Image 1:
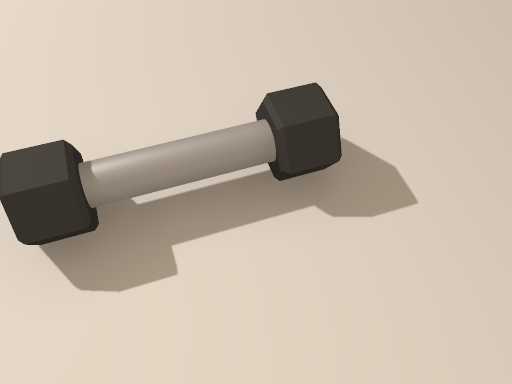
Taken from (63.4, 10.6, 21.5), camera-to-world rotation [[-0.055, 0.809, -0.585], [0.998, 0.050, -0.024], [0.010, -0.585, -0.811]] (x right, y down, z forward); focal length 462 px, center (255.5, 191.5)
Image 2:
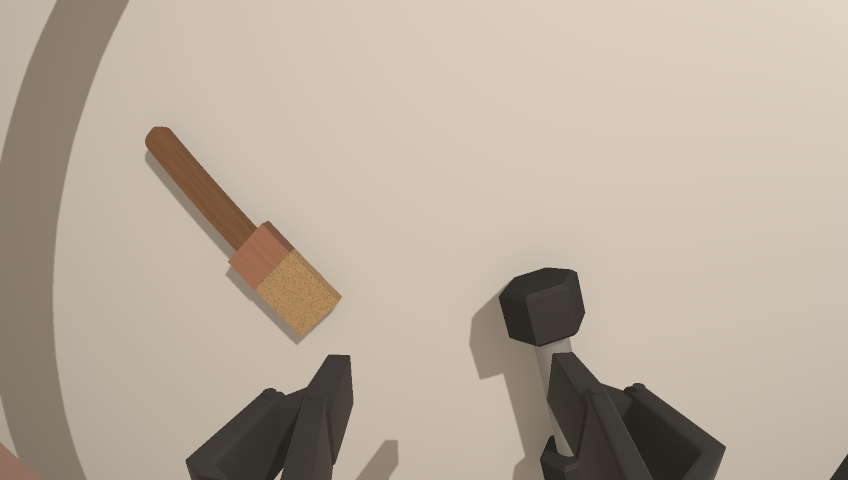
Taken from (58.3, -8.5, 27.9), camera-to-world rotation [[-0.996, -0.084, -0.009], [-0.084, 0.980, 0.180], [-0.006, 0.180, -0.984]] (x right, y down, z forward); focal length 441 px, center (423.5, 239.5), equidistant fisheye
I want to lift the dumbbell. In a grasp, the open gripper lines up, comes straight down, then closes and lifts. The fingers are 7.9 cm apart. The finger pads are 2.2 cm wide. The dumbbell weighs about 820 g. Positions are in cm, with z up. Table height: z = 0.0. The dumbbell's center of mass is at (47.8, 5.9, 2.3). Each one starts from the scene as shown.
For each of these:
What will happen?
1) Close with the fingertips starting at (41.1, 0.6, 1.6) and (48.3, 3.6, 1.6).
A finger hits the dumbbell on the way in.
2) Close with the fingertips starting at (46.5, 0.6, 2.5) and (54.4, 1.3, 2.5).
It slips out of the fingers as they lift.
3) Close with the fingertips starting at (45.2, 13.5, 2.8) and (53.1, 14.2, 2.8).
A finger hits the dumbbell on the way in.
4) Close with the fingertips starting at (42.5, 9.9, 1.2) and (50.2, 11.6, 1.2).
It swings in the fingers, since they grip too far from its center of mass.
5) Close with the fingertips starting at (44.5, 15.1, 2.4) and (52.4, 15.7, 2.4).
A finger catches its edge, and pushes it aside.
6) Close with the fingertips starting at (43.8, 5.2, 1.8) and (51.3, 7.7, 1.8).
It's held firmly, and lifts cleanly.
